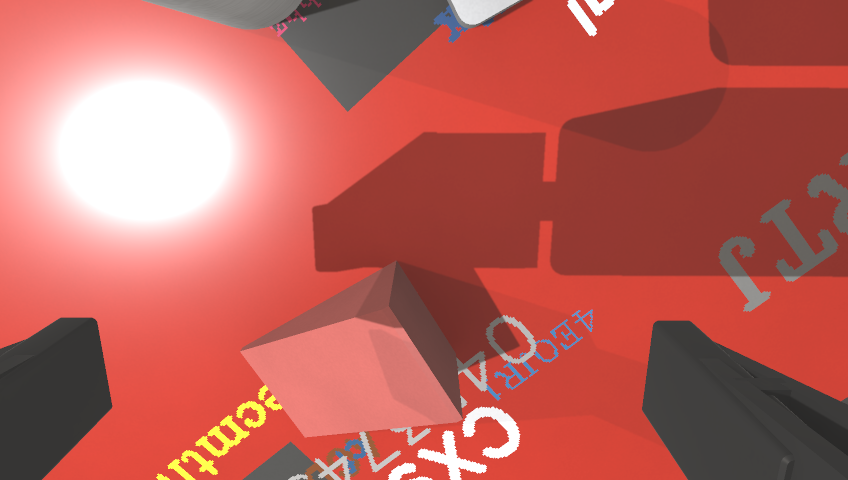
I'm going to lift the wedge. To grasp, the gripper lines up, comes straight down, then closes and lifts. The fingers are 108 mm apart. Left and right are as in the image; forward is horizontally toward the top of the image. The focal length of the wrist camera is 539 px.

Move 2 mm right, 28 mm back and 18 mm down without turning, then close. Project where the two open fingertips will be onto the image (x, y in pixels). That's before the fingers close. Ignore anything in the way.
[172, 428] and [611, 431]

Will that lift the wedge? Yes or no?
No

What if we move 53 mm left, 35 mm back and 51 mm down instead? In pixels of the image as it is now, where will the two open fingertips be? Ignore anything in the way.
[47, 382] and [395, 384]

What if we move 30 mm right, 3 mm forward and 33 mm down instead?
[293, 291] and [713, 293]

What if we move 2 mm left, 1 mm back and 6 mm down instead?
[115, 356] and [626, 358]
